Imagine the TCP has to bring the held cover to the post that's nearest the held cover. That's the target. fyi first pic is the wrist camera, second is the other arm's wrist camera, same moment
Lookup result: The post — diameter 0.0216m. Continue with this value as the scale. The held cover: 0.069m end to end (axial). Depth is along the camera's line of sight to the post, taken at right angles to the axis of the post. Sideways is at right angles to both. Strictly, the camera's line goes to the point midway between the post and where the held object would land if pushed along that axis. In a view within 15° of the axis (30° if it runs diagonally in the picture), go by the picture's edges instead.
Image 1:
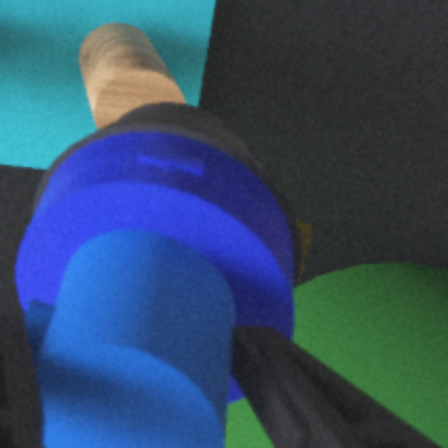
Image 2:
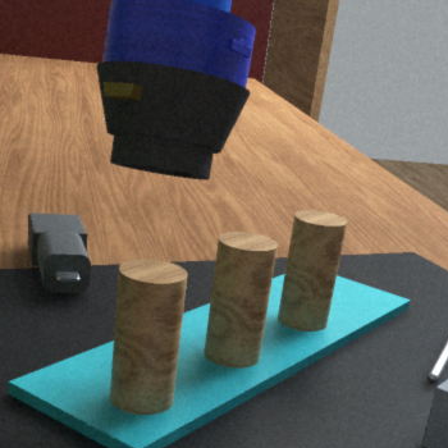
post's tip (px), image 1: (139, 112)
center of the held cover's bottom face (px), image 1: (173, 167)
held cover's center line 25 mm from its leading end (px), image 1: (159, 236)
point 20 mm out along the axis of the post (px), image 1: (153, 145)
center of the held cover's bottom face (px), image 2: (159, 171)
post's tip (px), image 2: (153, 271)
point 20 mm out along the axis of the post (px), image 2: (159, 209)
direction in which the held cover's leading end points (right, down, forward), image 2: [-0.16, 0.97, 0.17]
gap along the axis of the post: 32 mm
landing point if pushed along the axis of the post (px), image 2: (150, 272)
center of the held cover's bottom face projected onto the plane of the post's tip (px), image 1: (148, 112)
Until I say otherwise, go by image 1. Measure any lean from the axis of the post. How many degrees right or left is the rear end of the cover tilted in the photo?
17° left.
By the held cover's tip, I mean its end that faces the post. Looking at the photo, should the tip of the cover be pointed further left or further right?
It should be pointed further left.
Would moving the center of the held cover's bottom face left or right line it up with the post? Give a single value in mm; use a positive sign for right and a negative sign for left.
-2
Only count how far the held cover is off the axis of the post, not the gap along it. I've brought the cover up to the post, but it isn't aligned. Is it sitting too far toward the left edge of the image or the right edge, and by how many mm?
The right edge, 2 mm
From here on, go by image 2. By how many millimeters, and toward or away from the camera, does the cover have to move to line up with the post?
2 mm away from the camera.
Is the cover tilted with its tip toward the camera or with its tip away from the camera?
It's tilted 16° with its tip toward the camera.
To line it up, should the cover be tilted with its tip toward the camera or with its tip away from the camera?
Tilt it 16° with its tip away from the camera.
